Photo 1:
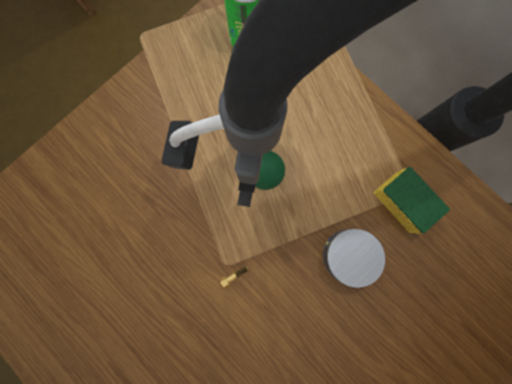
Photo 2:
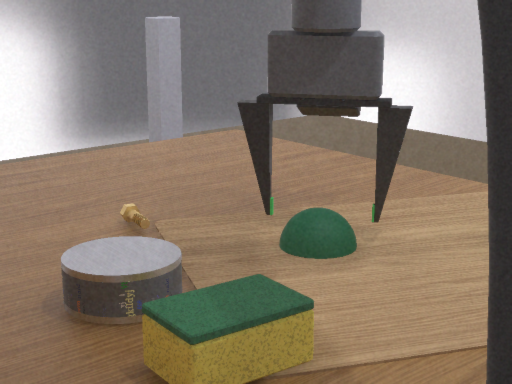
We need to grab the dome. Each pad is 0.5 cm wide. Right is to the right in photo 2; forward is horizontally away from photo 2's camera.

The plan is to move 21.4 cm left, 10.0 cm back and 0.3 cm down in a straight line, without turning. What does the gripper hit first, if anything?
The dome
